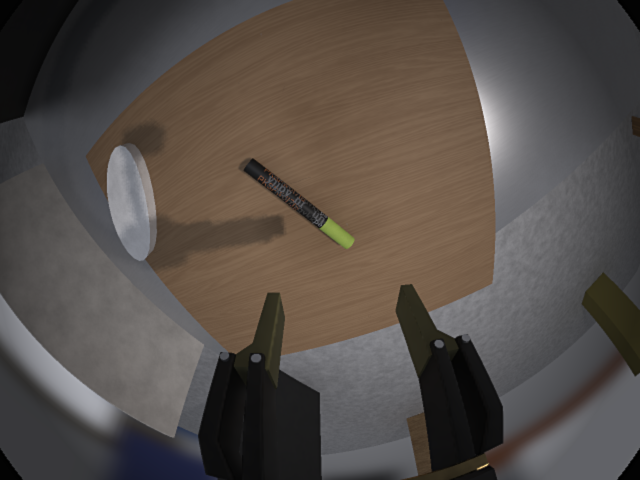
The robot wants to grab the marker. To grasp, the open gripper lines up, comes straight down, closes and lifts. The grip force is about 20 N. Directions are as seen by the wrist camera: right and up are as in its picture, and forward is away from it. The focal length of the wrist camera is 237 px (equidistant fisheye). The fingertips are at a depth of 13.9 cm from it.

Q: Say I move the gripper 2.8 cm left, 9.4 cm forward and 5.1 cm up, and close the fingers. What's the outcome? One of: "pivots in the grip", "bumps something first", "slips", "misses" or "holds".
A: misses

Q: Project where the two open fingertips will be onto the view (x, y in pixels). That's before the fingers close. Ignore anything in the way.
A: (269, 228) and (340, 224)

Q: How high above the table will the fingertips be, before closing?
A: 3.1 cm

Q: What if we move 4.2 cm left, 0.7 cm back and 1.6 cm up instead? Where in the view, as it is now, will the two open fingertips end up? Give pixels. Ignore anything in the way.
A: (212, 280) and (330, 277)

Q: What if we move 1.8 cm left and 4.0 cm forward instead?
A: (267, 291) and (359, 287)

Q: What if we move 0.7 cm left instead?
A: (271, 305) and (386, 299)

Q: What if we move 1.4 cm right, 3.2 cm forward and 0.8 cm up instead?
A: (308, 284) and (402, 277)
